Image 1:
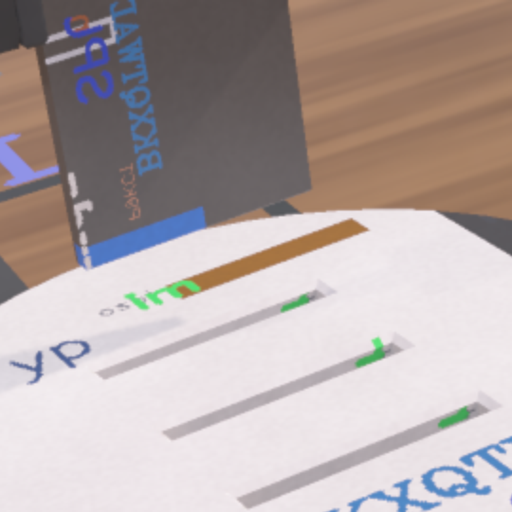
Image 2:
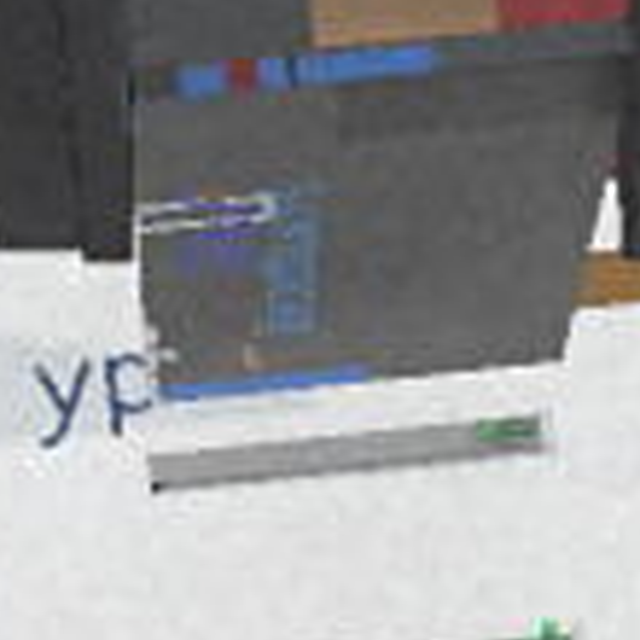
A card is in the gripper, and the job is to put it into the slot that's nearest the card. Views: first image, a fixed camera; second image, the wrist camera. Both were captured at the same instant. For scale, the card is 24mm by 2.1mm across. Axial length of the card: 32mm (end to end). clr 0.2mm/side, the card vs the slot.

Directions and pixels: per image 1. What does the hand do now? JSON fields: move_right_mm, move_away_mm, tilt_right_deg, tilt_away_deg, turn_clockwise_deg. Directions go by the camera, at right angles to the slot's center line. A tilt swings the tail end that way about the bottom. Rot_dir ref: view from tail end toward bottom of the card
{"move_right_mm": 0.0, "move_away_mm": 0.0, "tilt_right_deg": 0, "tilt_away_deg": 0, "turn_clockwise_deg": 0}
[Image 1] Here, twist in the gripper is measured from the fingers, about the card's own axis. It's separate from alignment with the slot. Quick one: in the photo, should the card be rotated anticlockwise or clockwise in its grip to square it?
It should be rotated clockwise in its grip.
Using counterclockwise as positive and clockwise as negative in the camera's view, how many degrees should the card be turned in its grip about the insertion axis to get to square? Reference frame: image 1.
-6°
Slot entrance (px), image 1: (212, 328)
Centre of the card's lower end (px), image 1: (196, 227)
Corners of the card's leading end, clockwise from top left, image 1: (77, 264), (301, 184), (312, 191), (86, 271)
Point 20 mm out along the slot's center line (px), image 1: (181, 136)
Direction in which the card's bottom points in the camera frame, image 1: [0.15, 0.82, 0.55]
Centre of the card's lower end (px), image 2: (353, 368)
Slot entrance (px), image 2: (346, 448)
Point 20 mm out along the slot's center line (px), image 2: (360, 292)
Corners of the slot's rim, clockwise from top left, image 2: (145, 450), (540, 408), (546, 447), (150, 489)
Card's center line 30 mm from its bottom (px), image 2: (380, 83)
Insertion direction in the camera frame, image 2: [-0.01, 0.23, 0.97]
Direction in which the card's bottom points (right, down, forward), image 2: [-0.01, 0.23, 0.97]
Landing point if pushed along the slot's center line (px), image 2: (346, 448)
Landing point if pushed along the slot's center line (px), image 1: (212, 328)
